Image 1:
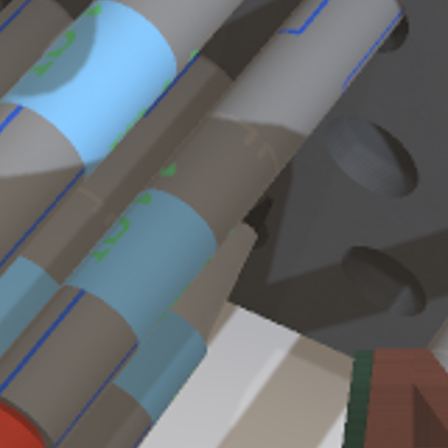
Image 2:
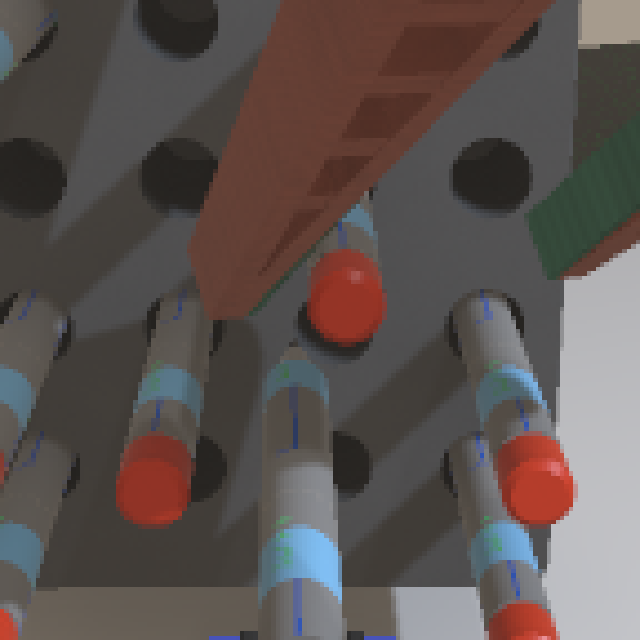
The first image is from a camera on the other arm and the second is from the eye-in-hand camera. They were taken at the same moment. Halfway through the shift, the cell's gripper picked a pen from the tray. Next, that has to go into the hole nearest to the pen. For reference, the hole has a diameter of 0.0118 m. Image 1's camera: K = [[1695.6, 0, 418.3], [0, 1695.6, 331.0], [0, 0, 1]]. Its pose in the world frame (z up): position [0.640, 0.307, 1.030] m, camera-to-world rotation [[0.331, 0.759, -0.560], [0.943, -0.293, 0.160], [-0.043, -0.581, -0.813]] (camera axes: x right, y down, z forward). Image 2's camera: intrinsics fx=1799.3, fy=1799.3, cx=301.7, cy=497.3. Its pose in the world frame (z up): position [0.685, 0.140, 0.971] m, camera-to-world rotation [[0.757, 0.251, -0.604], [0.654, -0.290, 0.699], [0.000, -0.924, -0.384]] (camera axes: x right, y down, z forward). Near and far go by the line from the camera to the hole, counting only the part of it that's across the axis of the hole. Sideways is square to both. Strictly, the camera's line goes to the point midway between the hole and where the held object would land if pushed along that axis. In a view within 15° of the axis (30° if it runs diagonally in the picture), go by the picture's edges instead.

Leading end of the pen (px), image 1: x=270, y=199
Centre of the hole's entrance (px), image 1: x=371, y=157
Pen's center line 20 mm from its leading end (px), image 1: x=165, y=338
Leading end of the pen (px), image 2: x=294, y=343
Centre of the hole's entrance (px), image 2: x=334, y=327
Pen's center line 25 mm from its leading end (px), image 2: x=296, y=405
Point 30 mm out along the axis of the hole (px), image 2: x=339, y=394
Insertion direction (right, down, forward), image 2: [0.00, -0.38, 0.92]
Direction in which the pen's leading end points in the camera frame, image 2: [-0.01, -0.41, 0.91]
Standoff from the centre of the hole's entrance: 10.9 mm
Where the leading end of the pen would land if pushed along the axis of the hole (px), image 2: x=294, y=320
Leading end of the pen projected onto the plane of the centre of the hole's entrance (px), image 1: x=324, y=131
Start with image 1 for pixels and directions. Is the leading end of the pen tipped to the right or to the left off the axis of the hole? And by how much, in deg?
1° left
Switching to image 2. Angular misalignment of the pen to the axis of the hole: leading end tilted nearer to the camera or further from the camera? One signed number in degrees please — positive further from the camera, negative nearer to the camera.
-1
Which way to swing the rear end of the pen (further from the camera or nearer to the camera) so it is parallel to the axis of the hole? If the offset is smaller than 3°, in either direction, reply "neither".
neither
